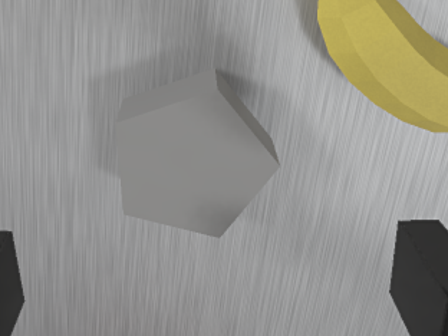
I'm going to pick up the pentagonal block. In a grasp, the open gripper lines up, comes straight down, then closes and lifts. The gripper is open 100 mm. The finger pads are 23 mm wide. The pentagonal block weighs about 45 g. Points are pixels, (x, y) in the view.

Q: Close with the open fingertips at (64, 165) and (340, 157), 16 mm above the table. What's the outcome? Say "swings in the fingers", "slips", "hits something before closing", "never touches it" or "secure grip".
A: secure grip
